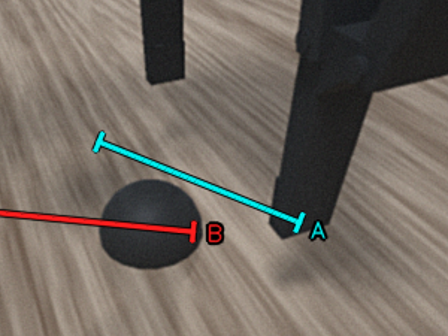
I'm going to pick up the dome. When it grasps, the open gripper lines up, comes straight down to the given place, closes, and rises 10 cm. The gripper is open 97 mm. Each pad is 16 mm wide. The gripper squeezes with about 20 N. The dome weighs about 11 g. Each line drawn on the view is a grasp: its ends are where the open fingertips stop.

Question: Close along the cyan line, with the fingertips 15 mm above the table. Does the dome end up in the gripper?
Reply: No.
